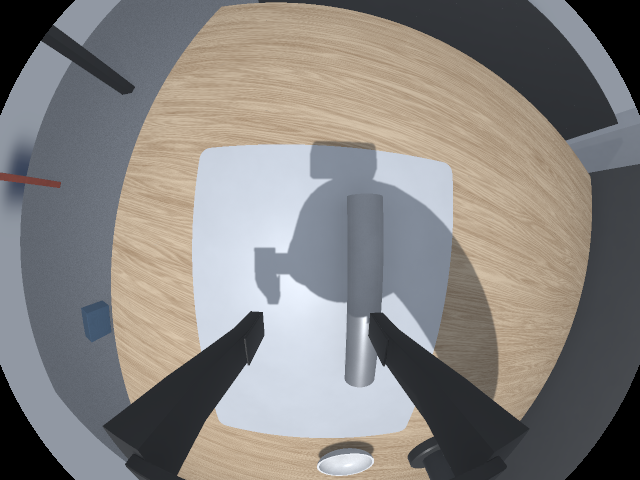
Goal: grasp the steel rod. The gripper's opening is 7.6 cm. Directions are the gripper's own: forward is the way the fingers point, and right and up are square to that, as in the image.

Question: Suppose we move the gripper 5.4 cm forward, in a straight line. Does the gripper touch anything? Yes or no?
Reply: Yes

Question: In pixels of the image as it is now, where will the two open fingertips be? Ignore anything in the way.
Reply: (277, 300) and (356, 301)
